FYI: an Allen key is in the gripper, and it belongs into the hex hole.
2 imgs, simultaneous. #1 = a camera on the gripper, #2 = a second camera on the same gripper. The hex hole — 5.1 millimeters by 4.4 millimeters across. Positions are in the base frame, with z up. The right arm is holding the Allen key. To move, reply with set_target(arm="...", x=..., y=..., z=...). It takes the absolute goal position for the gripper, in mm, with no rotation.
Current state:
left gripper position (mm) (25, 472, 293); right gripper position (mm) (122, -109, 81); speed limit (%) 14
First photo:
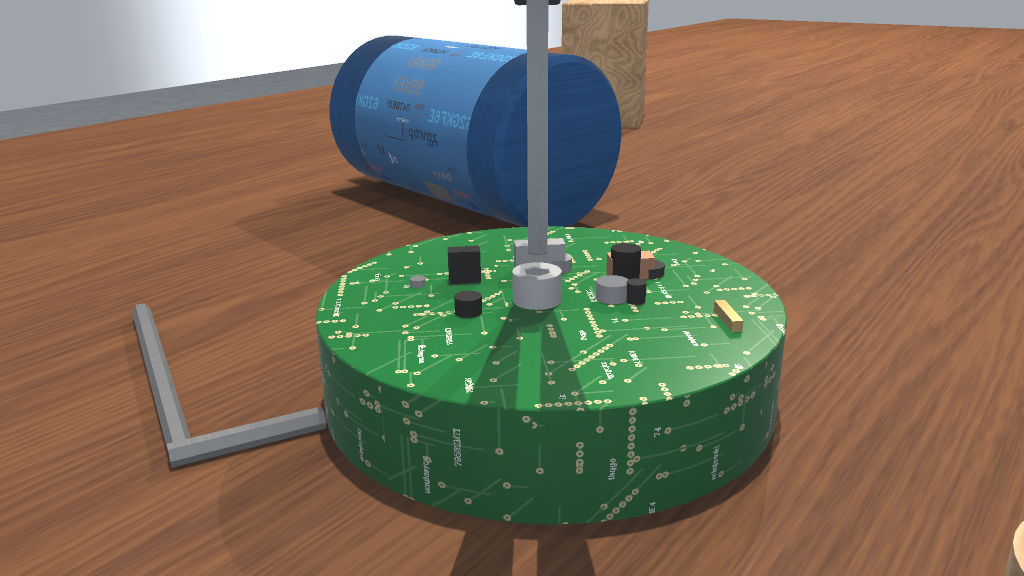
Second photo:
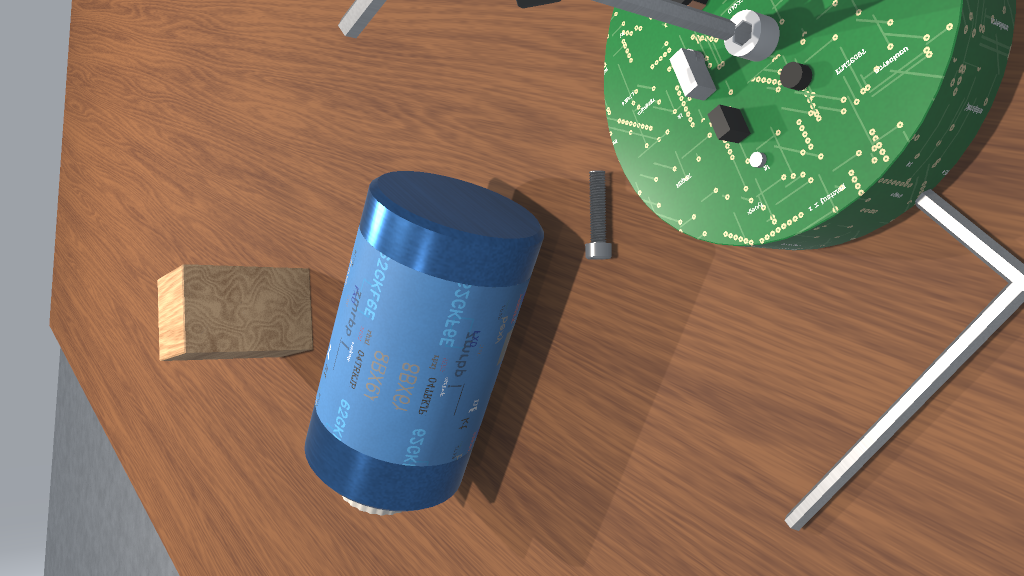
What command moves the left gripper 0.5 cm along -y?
set_target(arm="left", x=25, y=467, z=293)
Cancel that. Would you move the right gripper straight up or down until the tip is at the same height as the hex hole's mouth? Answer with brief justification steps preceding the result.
Now at (122, -109, 81)
Move by (0, 0, -4)
x: 122 + 0 = 122
y: -109 + 0 = -109
z: 81 - 4 = 77
=> set_target(arm="right", x=122, y=-109, z=77)
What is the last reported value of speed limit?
14%
